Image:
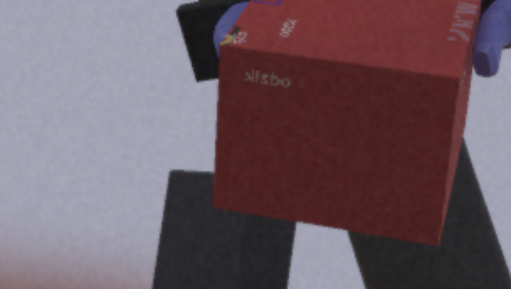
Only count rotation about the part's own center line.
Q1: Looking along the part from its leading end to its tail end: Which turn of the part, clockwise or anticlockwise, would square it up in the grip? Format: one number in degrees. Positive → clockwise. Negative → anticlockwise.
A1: -18
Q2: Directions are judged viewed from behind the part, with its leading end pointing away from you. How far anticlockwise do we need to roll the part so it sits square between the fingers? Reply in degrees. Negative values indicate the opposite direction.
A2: -18
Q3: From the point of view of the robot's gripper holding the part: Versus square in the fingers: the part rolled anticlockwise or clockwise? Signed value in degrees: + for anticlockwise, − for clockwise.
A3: 18
